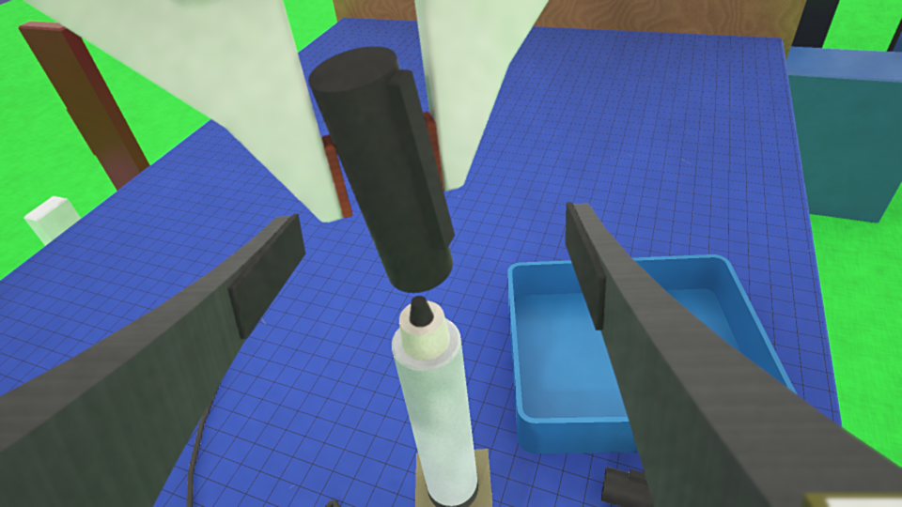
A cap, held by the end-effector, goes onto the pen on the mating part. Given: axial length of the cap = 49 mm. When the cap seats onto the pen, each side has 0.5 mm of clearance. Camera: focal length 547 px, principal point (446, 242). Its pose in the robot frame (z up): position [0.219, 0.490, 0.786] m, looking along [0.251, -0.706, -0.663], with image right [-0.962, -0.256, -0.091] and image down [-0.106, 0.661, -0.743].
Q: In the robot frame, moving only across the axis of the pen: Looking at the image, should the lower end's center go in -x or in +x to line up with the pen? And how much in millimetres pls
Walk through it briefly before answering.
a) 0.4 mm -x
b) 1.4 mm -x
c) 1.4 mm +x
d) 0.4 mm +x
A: Move right ≈ -1.8 mm, along [-0.91, -0.41, 0.00]
Move away from the camera ≈ -0.6 mm, along [0.41, -0.91, 0.00]
x: -1.8 × -0.91 + -0.6 × 0.41 = 1.4 mm
=> c
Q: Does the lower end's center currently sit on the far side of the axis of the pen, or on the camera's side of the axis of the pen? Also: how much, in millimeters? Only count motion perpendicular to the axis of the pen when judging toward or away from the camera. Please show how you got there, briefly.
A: Lower end at (420, 268), pen at (418, 301)
Gap along the axis ≈ 9.9 mm
Pushed straight on, it lands at (425, 297)
Its miss has a component of 1.9 px away from the camera
Scale that way ≈ 3.1 px/mm
Offset = 1.9 / 3.1 = 0.6 mm
=> far side, 0.6 mm
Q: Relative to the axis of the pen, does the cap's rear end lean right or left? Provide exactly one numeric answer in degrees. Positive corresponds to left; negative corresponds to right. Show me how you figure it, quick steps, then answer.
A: Lower end at (420, 268)
30 mm back along its center line: (383, 160)
If it were straight, that would be at (401, 155)
The difference has a component of 17.9 px left
At about 5.32 px/mm, that's 17.9 / 5.32 = 3.4 mm
Its rear end leans asin(3.4 / 30) = 7° that way, so its lower end points right
=> 7
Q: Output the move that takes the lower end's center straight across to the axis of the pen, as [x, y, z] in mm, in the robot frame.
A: [1.4, 1.3, 0.0]
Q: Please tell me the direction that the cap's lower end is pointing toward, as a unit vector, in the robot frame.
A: [-0.09, -0.06, -0.99]
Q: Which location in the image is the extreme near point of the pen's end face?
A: (419, 306)
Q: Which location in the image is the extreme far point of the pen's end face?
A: (417, 295)
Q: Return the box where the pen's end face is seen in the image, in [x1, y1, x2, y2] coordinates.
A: [410, 295, 426, 307]
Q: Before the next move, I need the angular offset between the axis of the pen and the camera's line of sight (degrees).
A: 43°
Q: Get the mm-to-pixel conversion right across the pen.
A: 4.2
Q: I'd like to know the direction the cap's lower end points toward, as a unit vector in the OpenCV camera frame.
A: [0.20, 0.71, 0.68]
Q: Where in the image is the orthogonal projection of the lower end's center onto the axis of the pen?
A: (413, 271)
